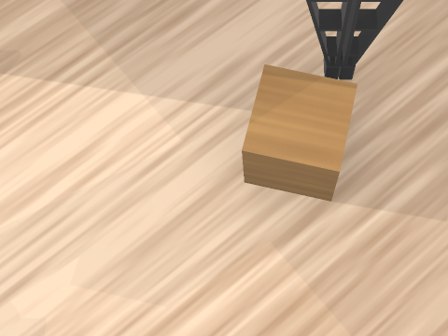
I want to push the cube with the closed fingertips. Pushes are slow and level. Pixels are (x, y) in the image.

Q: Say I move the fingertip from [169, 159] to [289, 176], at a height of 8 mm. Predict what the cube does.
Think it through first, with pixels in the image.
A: In the image, it goes mostly right.
The center of mass is at [298, 134]. Projected to the push's height, it's at [297, 145].
The push's line passes below the center of mass.
Pushing right, below the center of mass, turns it counterclockwise.
Answer: It slides, and turns counterclockwise by about 45° (seen from above).
